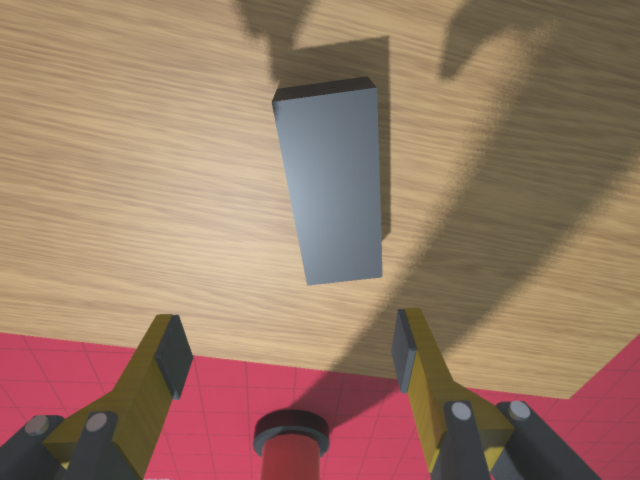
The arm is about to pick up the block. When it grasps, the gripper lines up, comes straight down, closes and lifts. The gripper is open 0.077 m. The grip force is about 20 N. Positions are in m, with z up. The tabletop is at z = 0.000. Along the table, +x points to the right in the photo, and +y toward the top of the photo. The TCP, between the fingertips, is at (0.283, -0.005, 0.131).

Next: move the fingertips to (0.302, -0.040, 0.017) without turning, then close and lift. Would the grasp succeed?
Yes

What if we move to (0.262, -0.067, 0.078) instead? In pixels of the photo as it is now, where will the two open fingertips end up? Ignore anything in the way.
(199, 336) and (328, 333)

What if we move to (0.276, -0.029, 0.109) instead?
(194, 335) and (361, 330)

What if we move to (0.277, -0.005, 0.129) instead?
(171, 333) and (376, 328)

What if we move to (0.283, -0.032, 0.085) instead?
(224, 300) and (370, 297)

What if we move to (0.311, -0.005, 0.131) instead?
(261, 335) and (466, 329)

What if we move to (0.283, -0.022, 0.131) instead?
(196, 366) and (388, 360)
